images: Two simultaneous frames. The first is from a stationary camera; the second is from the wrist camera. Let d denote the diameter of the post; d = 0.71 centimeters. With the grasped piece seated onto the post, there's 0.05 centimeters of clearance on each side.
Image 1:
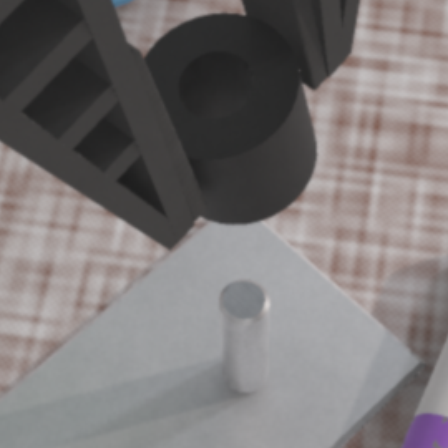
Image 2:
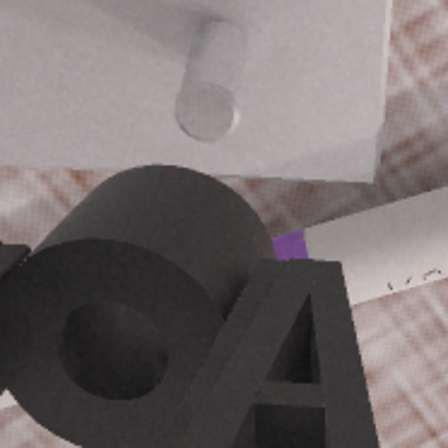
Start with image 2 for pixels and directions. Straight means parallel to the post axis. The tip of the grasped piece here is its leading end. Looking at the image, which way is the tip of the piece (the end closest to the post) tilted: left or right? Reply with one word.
right
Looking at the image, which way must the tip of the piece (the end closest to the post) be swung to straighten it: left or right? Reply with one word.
left
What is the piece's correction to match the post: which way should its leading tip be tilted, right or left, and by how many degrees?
Left, 10 degrees
